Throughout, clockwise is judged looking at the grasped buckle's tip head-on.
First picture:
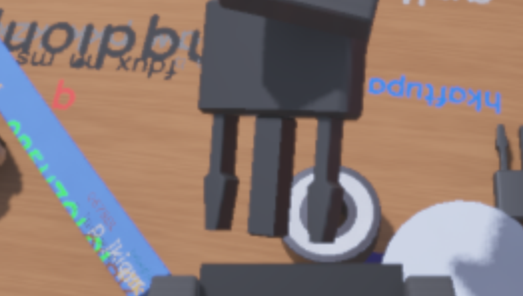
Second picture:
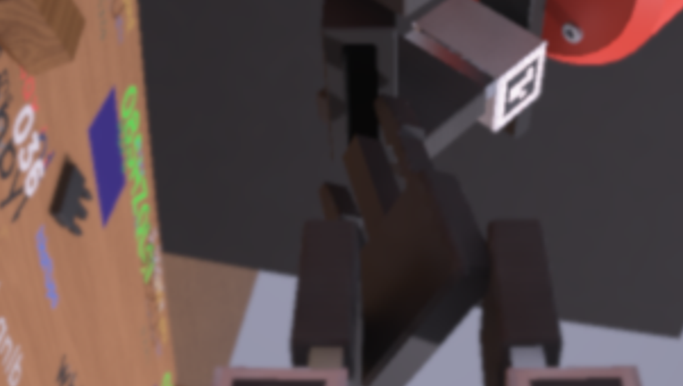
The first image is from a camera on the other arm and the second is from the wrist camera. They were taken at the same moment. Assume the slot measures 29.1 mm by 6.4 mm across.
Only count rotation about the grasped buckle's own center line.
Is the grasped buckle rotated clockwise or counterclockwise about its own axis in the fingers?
counterclockwise
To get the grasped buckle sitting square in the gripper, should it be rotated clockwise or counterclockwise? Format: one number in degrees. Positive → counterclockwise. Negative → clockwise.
-30
